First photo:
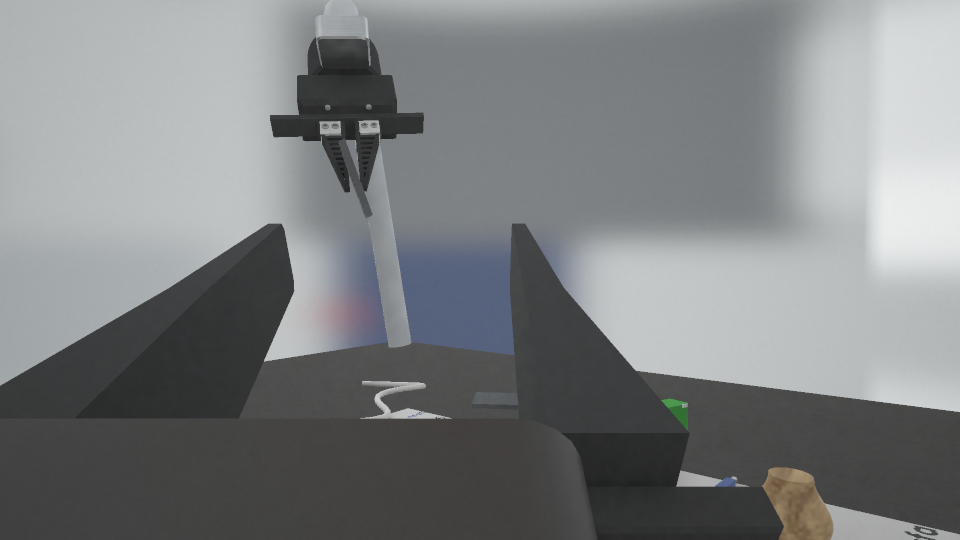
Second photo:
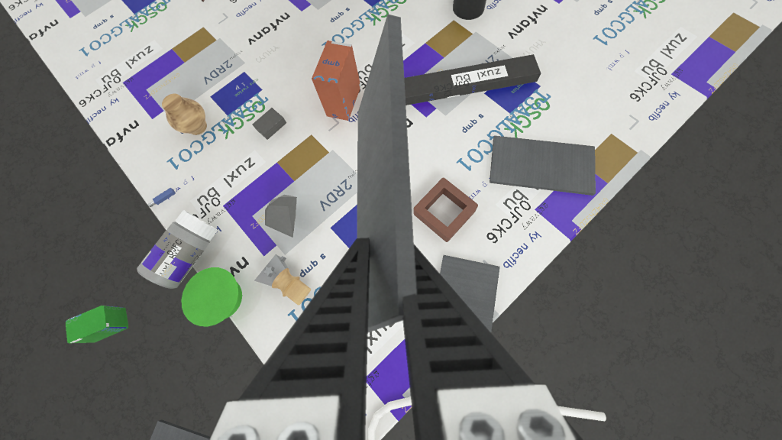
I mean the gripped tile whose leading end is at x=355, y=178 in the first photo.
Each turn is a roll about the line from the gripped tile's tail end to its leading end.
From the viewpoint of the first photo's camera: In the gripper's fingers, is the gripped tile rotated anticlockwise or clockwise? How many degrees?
16° anticlockwise
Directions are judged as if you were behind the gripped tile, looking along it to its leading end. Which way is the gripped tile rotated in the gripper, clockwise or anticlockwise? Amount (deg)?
16° clockwise
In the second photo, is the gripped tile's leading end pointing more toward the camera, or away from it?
Away
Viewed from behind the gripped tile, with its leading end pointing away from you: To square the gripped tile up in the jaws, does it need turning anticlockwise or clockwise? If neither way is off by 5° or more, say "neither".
Anticlockwise
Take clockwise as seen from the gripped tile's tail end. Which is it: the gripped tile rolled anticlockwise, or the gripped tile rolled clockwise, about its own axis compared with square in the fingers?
Clockwise
